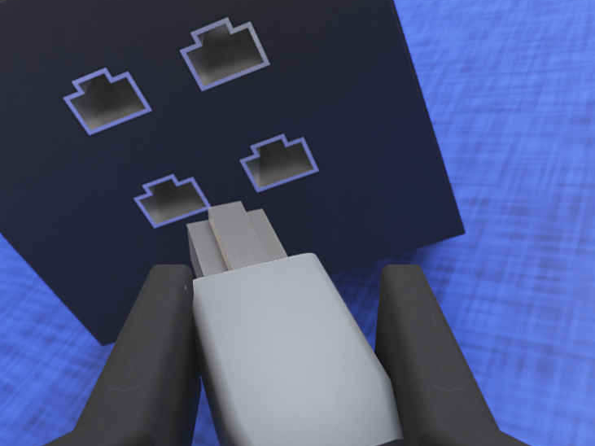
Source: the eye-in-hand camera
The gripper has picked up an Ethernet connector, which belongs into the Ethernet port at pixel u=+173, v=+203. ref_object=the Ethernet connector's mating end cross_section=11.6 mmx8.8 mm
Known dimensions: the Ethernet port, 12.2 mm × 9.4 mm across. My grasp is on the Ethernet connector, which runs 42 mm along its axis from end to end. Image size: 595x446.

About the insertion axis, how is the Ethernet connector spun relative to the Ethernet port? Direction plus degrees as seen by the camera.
CW 22°

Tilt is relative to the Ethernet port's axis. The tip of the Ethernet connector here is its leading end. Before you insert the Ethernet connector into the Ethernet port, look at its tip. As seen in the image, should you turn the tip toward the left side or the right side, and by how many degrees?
The right side, 16 degrees

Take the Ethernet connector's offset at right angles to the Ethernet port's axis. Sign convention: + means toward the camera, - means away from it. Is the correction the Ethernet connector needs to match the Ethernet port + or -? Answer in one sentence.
The correction is -.

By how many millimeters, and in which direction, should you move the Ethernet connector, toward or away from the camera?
20 mm away from the camera

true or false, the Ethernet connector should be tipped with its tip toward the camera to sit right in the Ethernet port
true

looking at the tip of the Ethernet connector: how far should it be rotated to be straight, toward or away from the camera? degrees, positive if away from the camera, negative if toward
-6°

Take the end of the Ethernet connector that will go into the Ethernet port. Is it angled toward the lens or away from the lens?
Away from the lens

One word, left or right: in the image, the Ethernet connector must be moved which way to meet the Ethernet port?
left
